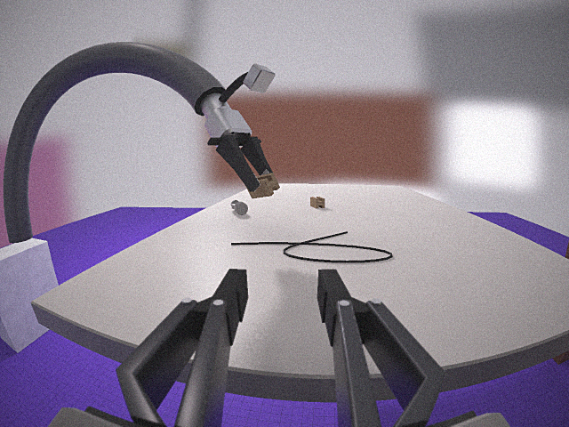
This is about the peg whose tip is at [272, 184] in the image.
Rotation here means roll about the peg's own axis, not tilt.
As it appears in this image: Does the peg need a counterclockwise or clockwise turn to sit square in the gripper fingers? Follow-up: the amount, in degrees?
24.4° clockwise

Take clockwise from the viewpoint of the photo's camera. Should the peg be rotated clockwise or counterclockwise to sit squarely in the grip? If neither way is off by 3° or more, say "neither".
clockwise

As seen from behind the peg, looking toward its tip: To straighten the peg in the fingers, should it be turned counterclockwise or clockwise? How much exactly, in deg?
24.4° counterclockwise
